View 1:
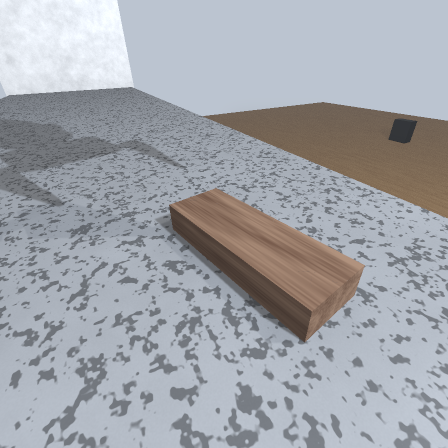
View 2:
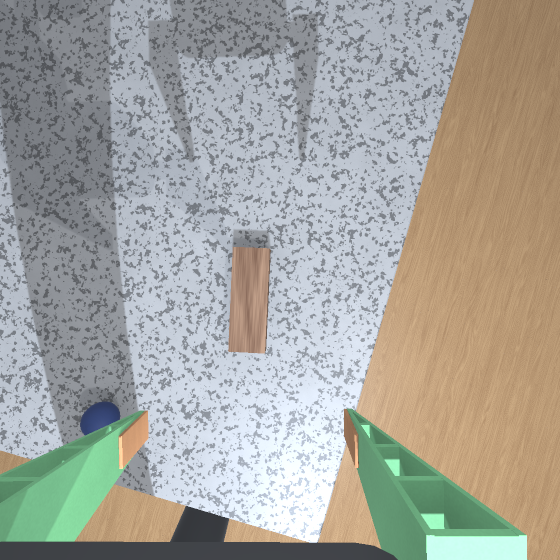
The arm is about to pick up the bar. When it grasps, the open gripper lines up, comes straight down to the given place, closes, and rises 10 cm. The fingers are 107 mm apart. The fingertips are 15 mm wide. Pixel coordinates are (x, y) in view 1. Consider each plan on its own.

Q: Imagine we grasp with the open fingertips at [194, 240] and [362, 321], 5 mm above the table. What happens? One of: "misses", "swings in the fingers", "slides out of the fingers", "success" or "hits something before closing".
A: hits something before closing

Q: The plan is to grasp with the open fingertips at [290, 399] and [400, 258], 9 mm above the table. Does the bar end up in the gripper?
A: No

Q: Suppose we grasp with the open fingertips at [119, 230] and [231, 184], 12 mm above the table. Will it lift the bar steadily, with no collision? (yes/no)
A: no

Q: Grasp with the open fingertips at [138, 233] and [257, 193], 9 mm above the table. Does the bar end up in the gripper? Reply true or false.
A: true

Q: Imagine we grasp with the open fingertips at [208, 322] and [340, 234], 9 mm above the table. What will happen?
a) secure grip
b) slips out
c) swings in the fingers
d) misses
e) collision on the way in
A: a

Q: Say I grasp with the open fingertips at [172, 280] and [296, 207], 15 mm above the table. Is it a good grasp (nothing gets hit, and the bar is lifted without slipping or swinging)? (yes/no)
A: yes

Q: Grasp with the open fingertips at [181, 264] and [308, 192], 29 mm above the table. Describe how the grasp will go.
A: The fingers miss it, and close on air.

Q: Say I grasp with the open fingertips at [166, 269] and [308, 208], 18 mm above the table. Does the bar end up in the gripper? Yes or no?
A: Yes

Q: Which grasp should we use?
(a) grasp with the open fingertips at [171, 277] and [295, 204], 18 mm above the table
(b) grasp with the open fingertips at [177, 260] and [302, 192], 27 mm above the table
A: (a)
